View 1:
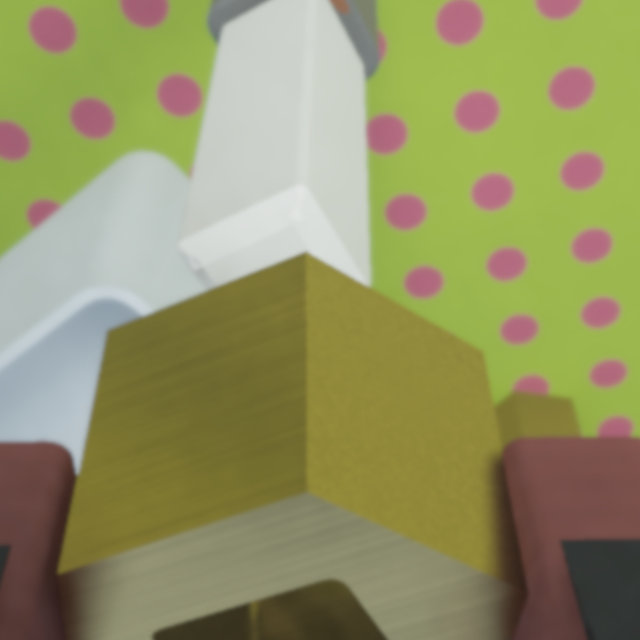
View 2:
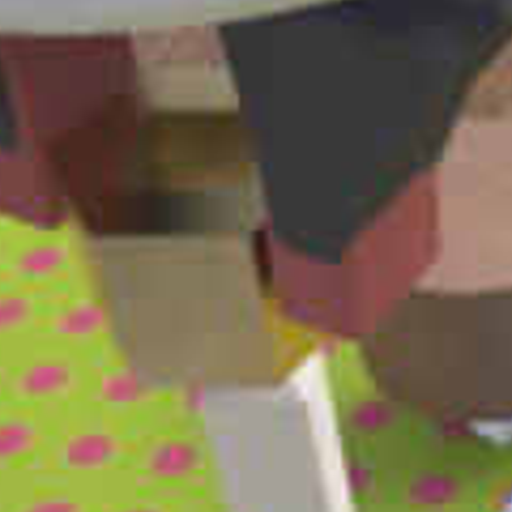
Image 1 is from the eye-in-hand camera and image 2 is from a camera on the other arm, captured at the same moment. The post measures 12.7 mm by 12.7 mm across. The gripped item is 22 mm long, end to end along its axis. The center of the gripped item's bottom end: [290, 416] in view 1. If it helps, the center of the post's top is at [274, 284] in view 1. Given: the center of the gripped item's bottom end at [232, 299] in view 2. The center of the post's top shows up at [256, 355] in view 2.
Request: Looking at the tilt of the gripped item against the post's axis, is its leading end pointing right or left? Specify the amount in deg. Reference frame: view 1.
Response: Left, 1.8 degrees
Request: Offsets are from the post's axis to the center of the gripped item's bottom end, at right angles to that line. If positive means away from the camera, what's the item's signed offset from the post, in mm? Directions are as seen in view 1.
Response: +3 mm
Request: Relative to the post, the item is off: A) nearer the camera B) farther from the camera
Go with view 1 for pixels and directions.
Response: B
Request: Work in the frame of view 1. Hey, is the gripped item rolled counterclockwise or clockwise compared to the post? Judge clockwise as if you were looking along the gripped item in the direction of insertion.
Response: Clockwise
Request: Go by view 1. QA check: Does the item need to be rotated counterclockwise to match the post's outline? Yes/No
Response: Yes
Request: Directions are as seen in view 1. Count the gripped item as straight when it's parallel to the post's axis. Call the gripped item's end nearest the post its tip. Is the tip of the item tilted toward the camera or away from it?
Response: toward
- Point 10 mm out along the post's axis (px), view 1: [267, 358]
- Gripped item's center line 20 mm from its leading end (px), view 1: [288, 630]
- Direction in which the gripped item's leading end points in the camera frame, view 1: [-0.01, -0.70, 0.72]
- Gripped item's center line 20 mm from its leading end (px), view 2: [199, 164]
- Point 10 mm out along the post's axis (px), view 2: [242, 294]
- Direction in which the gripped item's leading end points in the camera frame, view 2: [-0.01, 0.74, 0.67]
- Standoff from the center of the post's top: 13 mm
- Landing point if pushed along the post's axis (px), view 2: [251, 379]
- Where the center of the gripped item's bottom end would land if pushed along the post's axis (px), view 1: [296, 318]
